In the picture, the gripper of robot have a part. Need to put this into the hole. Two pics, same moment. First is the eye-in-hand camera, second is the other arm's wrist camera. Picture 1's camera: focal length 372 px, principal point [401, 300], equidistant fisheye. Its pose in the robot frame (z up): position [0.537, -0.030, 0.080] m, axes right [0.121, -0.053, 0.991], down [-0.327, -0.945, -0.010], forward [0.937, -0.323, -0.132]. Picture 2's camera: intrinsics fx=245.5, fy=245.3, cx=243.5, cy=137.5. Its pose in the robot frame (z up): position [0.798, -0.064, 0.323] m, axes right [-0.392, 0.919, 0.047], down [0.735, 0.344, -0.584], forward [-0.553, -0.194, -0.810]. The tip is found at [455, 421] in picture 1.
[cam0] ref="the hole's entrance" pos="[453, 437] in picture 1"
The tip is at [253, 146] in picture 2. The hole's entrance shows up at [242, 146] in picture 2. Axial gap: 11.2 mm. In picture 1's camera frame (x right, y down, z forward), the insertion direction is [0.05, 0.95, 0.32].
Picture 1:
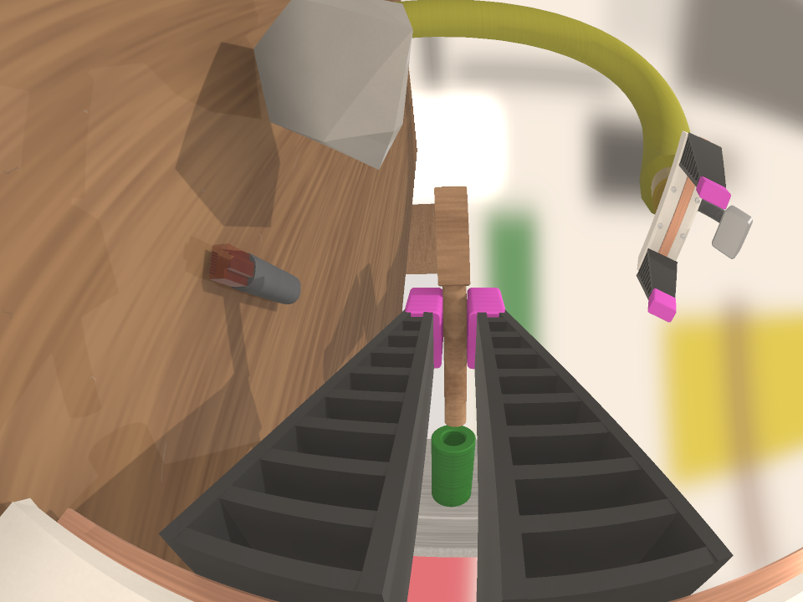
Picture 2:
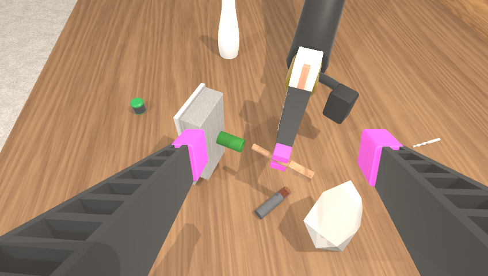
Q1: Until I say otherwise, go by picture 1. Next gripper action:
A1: Tilt the part's rear end 8 deg toward the camera, pivoting on its tip. Move the part 5 mm away from the camera. Then slide it straight in.
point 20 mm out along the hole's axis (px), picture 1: [454, 392]
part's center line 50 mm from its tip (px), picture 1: [453, 273]
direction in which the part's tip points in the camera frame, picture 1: [0.05, 0.98, 0.18]
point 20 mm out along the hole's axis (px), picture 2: [258, 152]
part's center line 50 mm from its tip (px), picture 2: [291, 166]
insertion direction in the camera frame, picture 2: [-0.92, -0.34, 0.19]
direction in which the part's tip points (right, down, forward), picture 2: [-0.85, -0.45, 0.26]
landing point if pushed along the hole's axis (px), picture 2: [244, 142]
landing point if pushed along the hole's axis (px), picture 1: [454, 445]
